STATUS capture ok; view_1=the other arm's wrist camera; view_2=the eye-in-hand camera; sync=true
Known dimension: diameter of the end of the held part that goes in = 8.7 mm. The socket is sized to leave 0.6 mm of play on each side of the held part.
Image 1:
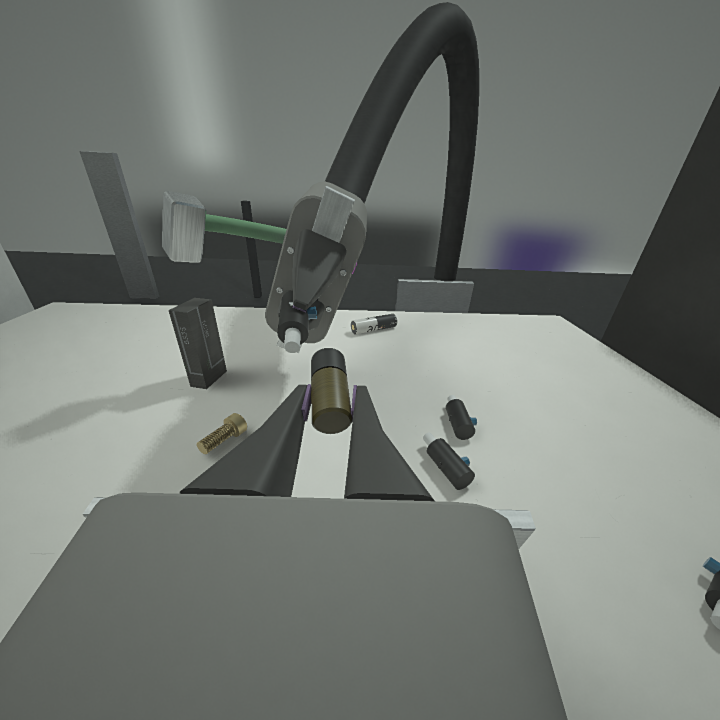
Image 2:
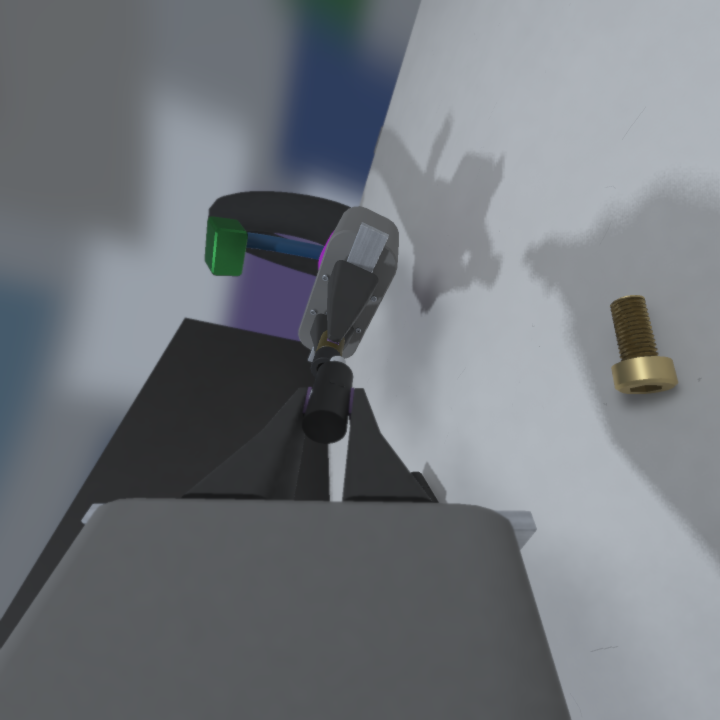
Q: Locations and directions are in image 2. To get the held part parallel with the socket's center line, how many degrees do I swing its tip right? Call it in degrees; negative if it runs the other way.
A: 0

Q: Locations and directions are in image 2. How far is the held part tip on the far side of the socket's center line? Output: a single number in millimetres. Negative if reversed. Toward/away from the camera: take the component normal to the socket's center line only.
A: -19.0

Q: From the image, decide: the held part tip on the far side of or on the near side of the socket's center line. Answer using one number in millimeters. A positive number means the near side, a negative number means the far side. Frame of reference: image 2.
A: 19.0

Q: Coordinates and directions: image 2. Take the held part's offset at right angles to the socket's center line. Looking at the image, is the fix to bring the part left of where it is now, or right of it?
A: The fix is to bring it left.

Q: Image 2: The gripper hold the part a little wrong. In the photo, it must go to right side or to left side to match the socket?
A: Left side

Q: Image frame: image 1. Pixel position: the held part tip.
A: [292, 347]

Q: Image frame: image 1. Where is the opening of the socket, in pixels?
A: [328, 360]

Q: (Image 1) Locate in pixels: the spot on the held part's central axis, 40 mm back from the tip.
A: [294, 310]

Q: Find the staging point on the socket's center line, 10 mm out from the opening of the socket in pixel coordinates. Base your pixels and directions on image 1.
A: [327, 348]

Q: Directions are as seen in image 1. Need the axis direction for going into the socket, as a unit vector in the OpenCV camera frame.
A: [0.14, 0.66, -0.74]

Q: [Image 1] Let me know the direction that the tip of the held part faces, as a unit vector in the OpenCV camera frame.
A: [0.14, 0.66, -0.74]

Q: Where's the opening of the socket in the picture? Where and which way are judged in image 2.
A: [324, 370]

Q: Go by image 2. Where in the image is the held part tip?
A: [338, 362]

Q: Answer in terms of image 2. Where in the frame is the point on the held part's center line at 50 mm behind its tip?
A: [324, 427]

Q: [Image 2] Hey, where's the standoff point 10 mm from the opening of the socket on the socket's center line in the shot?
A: [322, 379]

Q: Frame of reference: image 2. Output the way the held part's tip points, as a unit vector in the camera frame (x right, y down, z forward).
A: [0.02, -0.53, 0.85]

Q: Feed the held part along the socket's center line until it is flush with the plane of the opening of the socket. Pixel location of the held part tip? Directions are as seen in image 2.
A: [341, 346]

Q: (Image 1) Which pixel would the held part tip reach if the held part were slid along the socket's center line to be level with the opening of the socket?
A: [290, 369]
